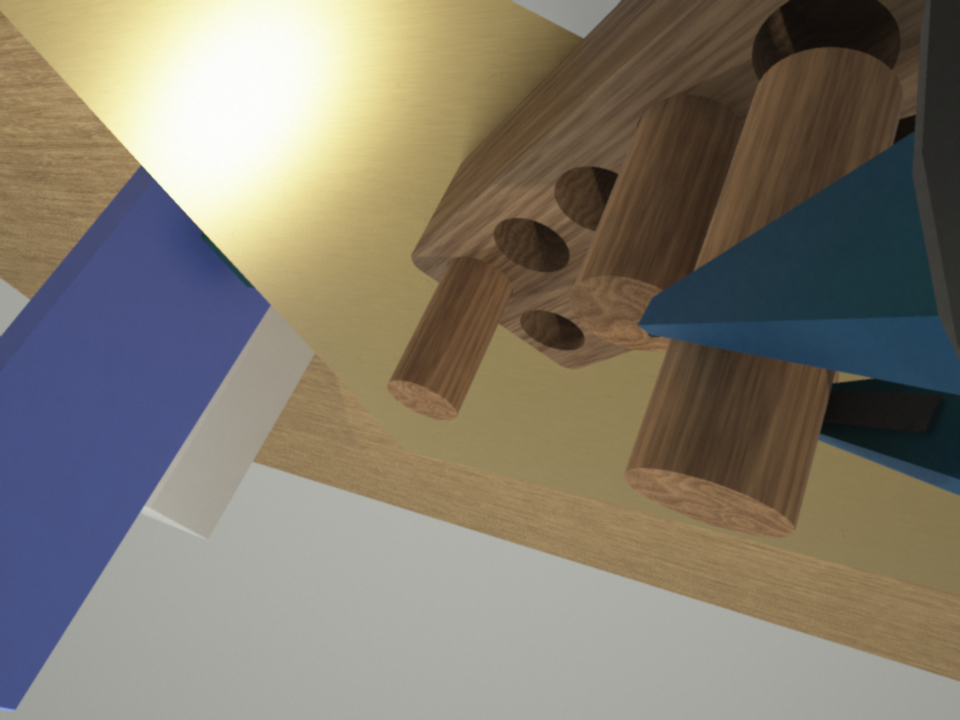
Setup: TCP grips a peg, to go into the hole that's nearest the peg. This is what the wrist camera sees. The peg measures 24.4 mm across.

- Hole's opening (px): (822, 53)
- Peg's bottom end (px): (825, 102)
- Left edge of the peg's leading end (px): (755, 95)
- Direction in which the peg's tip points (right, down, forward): [0.38, -0.87, 0.31]
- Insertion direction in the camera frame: [0.37, -0.83, 0.42]
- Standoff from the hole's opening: 10.5 mm
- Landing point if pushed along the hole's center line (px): (834, 65)
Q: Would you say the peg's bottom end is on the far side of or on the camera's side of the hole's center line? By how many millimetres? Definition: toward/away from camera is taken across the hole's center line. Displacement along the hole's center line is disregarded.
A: Far side, 2.4 mm
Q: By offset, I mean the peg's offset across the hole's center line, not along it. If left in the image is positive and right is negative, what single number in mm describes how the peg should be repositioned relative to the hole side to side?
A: +2.5 mm
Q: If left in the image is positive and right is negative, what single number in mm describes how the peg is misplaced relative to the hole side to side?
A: -2.5 mm
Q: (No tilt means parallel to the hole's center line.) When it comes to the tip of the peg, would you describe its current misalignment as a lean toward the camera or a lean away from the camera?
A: Toward
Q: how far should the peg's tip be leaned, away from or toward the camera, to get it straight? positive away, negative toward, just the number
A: +6°
